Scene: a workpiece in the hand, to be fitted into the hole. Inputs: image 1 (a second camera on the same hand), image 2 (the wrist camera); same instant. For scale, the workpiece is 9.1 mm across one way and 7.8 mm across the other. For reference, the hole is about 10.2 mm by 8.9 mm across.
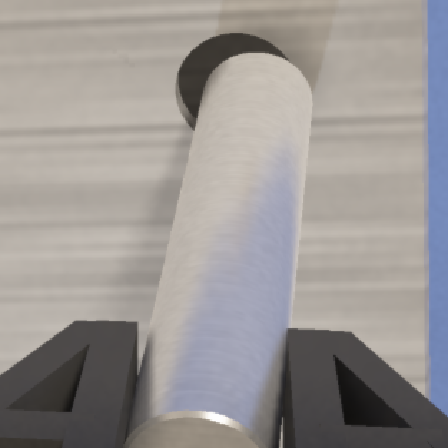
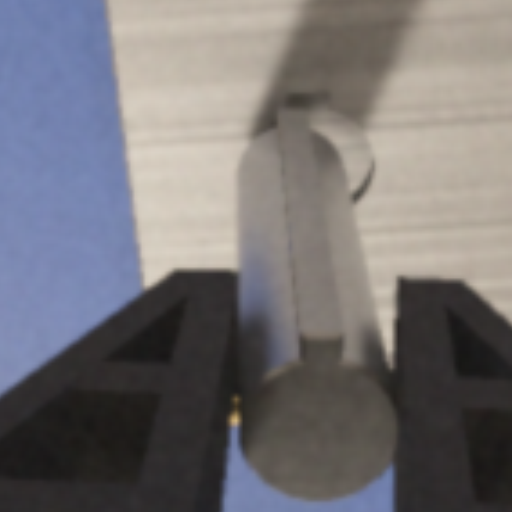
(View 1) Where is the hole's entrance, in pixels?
x=236, y=91
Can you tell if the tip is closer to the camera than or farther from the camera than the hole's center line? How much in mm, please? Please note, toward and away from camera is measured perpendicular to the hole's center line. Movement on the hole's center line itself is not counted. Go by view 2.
0.0 mm
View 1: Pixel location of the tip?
x=257, y=99
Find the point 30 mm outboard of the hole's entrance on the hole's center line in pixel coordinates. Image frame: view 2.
x=325, y=397
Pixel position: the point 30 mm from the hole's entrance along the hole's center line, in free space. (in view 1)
x=202, y=284
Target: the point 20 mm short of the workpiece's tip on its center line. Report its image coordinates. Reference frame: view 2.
x=302, y=282
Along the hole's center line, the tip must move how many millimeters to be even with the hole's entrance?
1.9 mm
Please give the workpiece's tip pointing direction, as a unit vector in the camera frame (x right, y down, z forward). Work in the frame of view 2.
[0.00, -0.29, 0.96]
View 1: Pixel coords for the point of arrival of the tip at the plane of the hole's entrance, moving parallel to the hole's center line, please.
x=258, y=90
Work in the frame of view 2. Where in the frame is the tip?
x=290, y=177
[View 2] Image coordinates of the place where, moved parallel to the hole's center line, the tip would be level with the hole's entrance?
x=290, y=165
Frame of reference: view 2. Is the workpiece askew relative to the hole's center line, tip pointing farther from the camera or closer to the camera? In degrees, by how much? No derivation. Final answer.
7° farther
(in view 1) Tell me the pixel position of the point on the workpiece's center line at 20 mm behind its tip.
x=232, y=257
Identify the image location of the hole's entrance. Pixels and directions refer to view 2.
x=313, y=164
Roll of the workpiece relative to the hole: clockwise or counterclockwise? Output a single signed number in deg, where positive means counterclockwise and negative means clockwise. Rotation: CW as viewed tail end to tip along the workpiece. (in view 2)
-5
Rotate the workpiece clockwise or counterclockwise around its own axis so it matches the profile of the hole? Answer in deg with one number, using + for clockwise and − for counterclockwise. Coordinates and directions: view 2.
-5
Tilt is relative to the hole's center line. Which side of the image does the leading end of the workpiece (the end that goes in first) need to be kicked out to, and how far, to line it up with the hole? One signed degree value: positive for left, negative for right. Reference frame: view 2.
-2°
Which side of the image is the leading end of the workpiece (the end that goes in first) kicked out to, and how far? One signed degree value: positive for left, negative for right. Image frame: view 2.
2°
